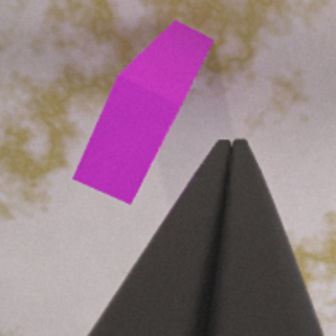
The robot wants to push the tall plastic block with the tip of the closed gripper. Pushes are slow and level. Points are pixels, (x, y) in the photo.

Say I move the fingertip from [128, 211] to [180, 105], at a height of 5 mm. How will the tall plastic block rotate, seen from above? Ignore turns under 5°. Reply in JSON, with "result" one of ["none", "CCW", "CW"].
{"result": "CCW"}
